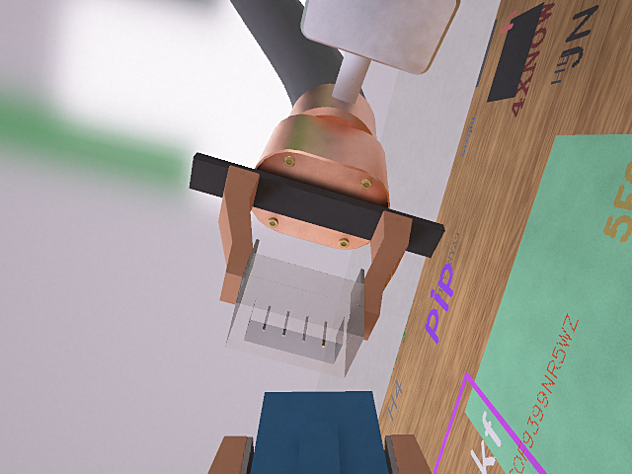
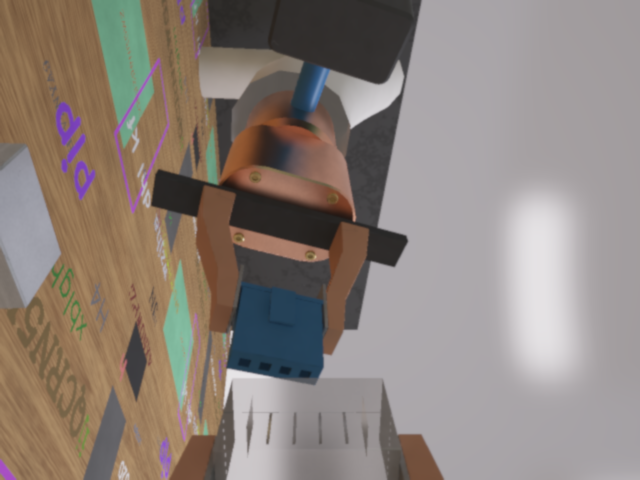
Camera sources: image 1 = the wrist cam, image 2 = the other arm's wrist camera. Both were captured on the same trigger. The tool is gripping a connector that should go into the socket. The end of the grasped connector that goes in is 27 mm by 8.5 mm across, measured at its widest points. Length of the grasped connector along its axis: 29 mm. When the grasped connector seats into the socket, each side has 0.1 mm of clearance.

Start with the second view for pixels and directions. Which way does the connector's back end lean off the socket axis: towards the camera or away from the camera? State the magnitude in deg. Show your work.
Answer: Leading end at [275, 368]
20 mm back along its center line: [278, 319]
If it were straight, that would be at [279, 334]
The difference has a component of 16.0 px towards the camera
At about 2.75 px/mm, that's 16.0 / 2.75 = 5.8 mm
Its back end leans asin(5.8 / 20) = 17° that way, so its leading end points away from the camera
Answer: towards, 17°
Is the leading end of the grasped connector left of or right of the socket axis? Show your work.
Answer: Leading end at [275, 368], socket at [307, 409]
Gap along the axis ≈ 18.4 mm
Pushed straight in, it lands at [269, 410]
Its miss has a component of 37.5 px left
Scale that way ≈ 4.0 px/mm
Offset = 37.5 / 4.0 = 9.4 mm
Answer: left
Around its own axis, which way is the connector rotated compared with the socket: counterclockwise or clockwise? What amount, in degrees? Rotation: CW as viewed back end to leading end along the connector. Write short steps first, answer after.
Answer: Across its leading end, its midline runs from [228, 359] to [319, 377]
Matched to the socket, that would run from [227, 369] to [321, 368]
So it's rolled about 17° counterclockwise
Answer: counterclockwise, 17°
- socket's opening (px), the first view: [292, 342]
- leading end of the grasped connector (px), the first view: [318, 405]
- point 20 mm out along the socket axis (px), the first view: [282, 401]
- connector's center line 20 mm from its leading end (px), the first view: [319, 465]
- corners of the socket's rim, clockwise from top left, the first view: [249, 319], [342, 344], [333, 364], [243, 340]
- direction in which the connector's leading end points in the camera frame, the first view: [0.00, -0.28, 0.96]
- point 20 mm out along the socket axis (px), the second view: [307, 365]
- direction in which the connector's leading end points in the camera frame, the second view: [0.03, 0.56, -0.83]
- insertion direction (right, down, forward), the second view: [0.02, 0.30, -0.95]
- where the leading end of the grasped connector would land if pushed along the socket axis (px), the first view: [324, 351]
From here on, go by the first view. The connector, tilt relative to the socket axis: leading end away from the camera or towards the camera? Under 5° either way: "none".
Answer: away
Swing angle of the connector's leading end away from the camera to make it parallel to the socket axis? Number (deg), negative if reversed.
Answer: -17
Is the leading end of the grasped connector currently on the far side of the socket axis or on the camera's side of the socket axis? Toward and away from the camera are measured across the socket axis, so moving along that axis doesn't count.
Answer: far side
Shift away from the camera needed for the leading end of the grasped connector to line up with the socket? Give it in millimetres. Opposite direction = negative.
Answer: -1.6
